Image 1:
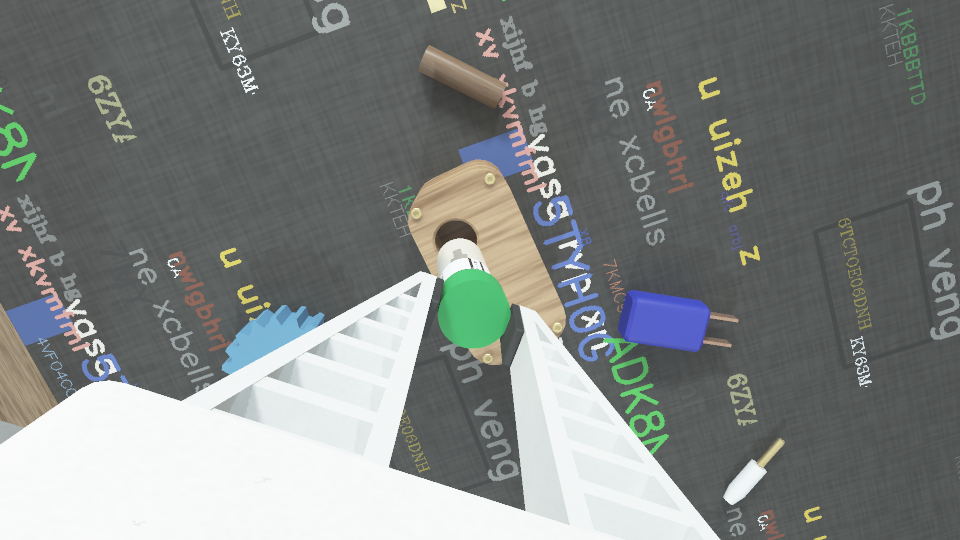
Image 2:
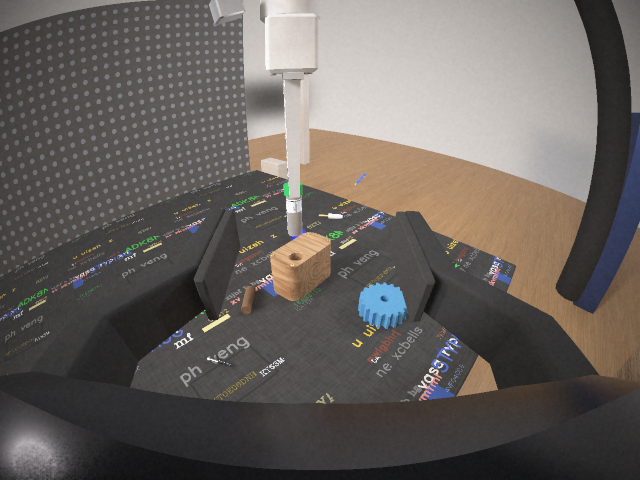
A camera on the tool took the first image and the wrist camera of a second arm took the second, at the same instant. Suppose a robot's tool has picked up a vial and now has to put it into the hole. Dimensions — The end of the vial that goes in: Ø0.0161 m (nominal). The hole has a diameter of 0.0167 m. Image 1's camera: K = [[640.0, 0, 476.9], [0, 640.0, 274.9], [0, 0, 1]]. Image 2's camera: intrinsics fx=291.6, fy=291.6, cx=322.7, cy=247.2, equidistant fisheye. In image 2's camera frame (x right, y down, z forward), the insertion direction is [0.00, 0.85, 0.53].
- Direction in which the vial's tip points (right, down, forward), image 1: [-0.10, -0.28, 0.95]
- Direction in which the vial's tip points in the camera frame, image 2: [0.01, 0.89, 0.46]
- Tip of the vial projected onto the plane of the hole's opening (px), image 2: [296, 255]
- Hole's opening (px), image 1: [456, 241]
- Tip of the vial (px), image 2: [295, 233]
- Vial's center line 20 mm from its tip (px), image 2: [294, 216]

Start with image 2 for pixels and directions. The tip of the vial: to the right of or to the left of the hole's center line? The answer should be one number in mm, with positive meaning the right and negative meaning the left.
0

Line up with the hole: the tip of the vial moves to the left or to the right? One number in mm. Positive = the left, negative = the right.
0

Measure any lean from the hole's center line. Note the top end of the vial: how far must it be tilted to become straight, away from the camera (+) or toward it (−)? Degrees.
-5°

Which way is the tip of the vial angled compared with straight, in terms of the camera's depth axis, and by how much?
Toward the camera, 5°
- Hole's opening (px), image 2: [296, 256]
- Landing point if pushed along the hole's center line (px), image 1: [460, 243]
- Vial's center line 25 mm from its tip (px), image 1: [465, 281]
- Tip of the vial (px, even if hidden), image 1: [459, 260]

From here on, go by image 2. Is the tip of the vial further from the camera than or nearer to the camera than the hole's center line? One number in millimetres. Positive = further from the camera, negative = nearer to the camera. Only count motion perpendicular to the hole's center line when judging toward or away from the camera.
2

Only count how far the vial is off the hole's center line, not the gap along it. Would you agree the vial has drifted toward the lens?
No
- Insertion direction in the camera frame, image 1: [-0.02, -0.26, 0.97]
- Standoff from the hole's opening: 28 mm
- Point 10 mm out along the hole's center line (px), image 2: [296, 248]

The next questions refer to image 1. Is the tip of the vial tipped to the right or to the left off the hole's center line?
Left

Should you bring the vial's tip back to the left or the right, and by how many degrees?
The right, 4°

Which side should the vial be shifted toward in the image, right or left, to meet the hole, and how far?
Left, 2 mm
